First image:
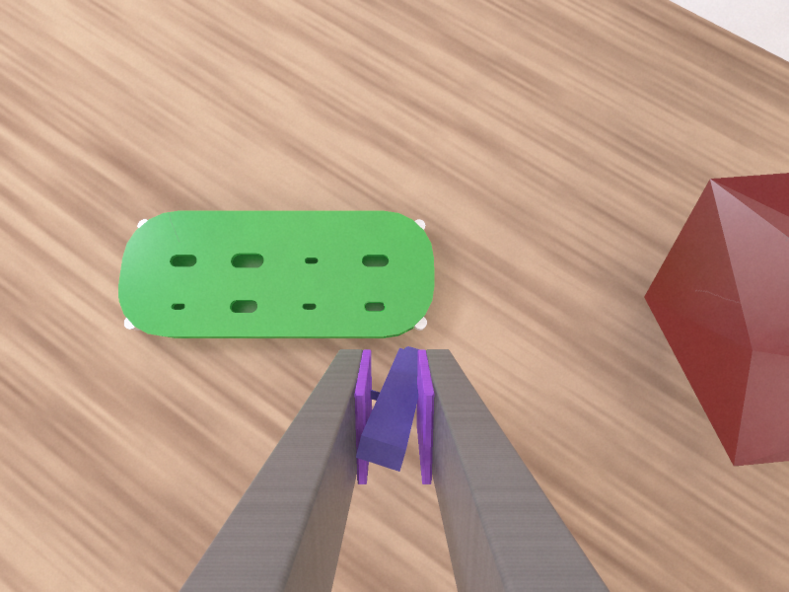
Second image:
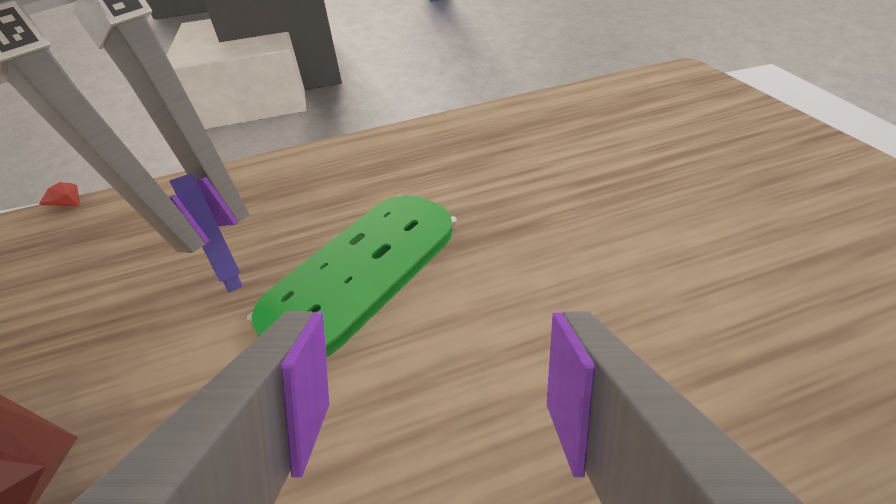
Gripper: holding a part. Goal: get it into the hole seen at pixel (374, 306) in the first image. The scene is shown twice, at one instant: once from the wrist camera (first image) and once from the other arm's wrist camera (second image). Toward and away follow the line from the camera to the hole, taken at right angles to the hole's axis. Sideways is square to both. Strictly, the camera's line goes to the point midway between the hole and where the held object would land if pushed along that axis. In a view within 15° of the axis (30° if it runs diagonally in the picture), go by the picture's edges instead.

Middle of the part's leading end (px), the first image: (414, 352)
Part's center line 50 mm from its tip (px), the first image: (387, 433)
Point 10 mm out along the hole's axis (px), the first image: (373, 301)
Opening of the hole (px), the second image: (286, 296)
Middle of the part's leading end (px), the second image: (235, 289)
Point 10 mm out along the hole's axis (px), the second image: (280, 282)
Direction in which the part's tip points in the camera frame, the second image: [0.30, 0.90, 0.30]
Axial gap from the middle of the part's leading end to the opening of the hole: 7.7 mm
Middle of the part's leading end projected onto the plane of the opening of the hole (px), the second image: (241, 299)
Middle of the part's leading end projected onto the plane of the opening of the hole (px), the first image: (413, 353)
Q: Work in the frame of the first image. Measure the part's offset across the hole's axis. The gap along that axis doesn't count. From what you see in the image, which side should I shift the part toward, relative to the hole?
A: The left
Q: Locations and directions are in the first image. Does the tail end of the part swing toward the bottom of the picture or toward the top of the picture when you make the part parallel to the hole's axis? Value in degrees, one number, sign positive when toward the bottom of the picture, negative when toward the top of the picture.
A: -25
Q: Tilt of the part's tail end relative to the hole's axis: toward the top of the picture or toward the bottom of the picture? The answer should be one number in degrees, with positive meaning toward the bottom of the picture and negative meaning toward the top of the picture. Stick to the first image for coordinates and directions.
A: +25
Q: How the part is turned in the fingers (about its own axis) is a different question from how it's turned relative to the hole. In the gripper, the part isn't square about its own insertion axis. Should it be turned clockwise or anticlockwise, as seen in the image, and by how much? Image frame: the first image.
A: anticlockwise, 13°
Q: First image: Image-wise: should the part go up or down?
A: Up
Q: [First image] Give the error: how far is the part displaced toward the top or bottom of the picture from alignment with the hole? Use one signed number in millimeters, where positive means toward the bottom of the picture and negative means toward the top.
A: +17.7 mm
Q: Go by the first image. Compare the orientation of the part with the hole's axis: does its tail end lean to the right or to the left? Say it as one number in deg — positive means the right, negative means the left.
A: -10
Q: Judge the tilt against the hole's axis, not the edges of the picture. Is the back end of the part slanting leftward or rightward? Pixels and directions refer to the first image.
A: It slants leftward.
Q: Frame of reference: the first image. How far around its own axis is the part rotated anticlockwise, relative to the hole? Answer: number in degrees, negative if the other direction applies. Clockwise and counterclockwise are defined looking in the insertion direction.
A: -16
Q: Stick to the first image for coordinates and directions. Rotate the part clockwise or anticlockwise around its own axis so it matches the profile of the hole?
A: Anticlockwise
